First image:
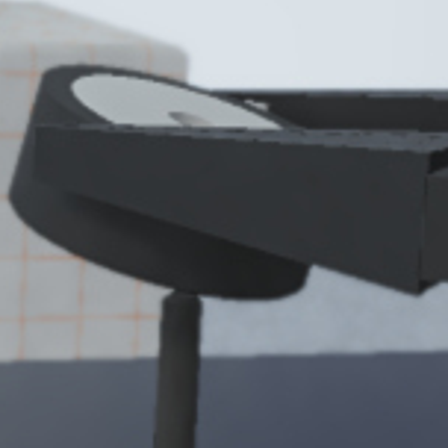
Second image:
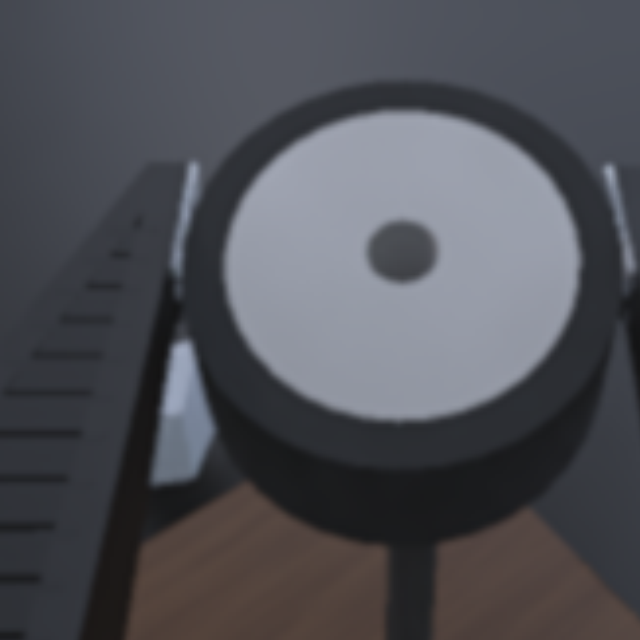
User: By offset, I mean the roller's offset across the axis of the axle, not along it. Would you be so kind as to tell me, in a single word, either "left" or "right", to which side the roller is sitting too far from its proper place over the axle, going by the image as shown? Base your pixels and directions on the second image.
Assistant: left

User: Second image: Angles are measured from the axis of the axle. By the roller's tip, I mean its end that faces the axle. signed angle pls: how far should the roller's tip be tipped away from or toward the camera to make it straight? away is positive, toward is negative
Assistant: -15°

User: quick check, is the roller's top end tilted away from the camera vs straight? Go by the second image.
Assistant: no

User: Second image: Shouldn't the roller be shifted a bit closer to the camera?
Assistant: Yes
